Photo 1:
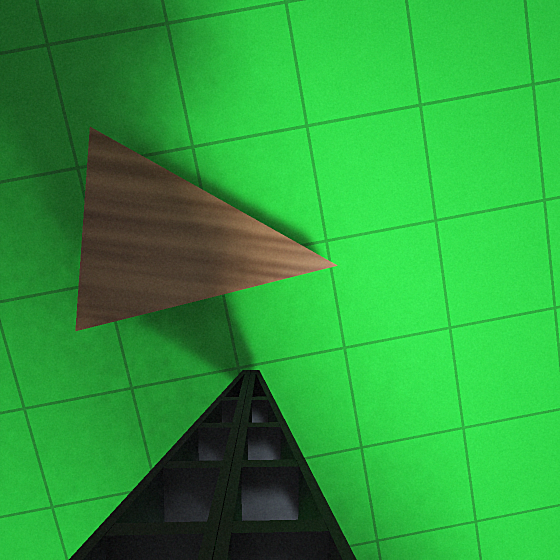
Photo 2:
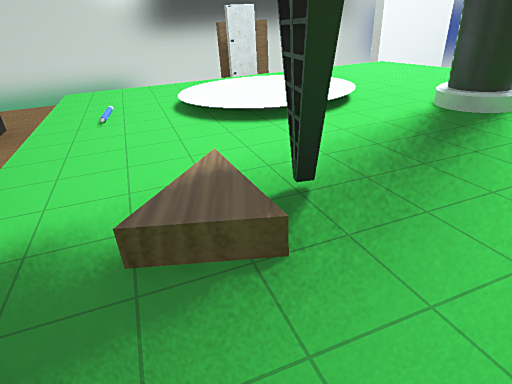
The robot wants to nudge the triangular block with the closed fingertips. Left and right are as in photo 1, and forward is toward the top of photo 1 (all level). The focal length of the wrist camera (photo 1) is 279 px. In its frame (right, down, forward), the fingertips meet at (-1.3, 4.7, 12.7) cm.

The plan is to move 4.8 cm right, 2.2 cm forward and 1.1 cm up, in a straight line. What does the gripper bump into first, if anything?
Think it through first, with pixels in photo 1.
Path of the gripper's tip: (251, 382) to (365, 343)
Height above the table: 0.7 cm to 1.8 cm
Nothing is in the way.
Answer: Nothing
